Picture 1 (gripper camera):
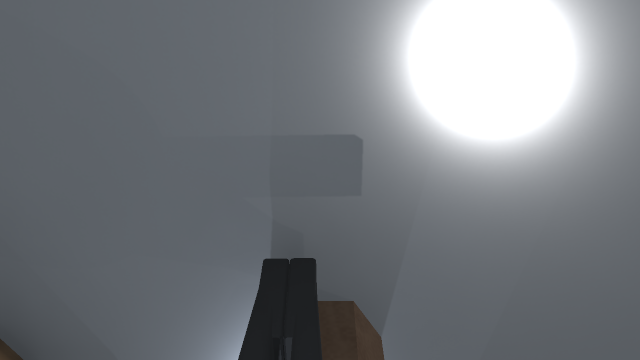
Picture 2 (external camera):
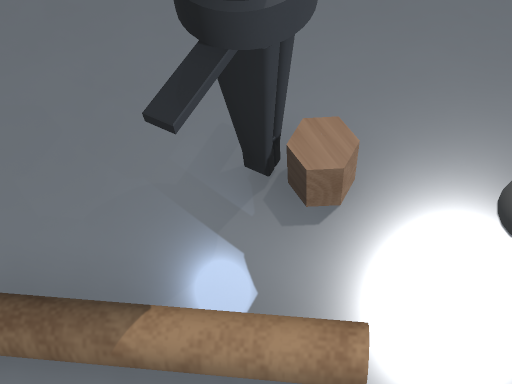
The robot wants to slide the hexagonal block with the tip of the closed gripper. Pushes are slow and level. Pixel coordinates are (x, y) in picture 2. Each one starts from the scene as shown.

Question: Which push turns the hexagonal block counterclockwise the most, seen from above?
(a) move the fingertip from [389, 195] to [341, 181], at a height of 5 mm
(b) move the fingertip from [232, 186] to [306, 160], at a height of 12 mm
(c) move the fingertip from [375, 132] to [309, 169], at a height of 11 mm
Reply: (c)

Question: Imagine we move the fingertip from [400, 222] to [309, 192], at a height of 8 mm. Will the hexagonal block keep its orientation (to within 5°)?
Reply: No.

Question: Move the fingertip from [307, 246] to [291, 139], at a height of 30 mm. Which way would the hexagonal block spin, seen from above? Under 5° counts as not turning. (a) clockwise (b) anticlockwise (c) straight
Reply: a

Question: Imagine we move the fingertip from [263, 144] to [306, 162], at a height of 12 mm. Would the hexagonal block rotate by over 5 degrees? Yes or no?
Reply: No

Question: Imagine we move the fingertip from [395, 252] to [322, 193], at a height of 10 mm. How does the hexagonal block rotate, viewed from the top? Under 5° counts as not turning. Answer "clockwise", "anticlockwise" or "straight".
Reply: clockwise

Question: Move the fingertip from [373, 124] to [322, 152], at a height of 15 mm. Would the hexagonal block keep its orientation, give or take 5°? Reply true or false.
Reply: false

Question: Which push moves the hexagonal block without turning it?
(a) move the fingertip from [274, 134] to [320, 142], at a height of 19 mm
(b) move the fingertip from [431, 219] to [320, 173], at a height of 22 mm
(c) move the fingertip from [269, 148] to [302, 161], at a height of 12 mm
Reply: (c)
